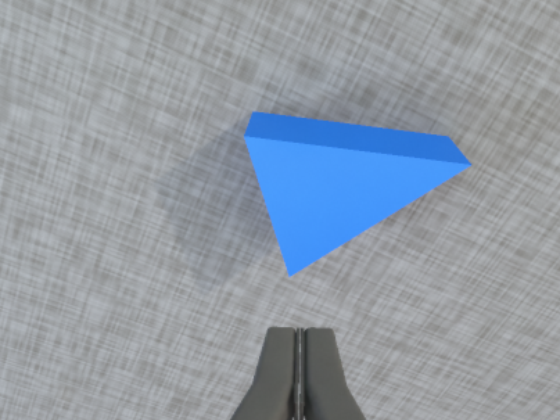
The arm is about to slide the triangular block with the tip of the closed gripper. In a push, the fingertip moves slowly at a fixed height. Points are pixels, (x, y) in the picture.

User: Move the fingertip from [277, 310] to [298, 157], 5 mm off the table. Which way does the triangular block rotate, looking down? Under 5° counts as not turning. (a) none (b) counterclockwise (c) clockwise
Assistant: c

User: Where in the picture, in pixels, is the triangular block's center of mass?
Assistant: [331, 179]
